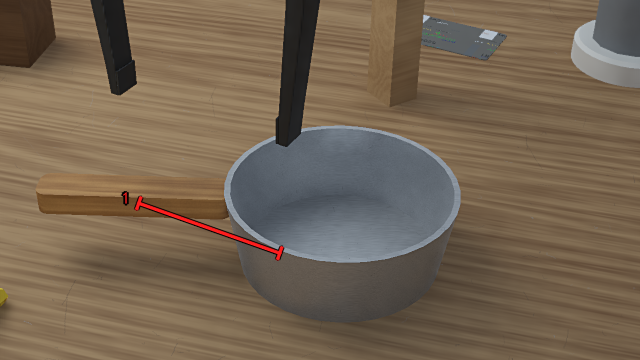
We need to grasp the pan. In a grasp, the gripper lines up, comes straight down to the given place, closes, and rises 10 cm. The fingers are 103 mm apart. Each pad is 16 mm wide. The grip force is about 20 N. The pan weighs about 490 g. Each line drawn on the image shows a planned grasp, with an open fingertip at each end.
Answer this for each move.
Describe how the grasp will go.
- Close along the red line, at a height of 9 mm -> It swings in the fingers, since they grip too far from its center of mass.
